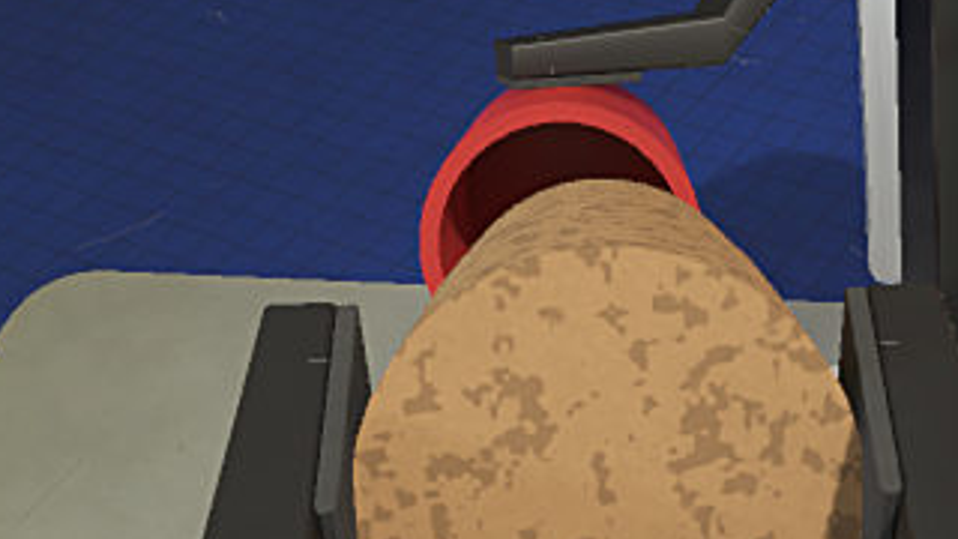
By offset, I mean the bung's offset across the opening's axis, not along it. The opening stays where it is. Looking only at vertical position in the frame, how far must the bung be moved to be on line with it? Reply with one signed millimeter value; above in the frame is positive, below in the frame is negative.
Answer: -3.1 mm
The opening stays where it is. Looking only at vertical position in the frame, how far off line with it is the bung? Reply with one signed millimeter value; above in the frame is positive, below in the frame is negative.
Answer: +3.1 mm
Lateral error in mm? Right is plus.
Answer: 4.5 mm
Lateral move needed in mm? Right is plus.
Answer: -4.5 mm
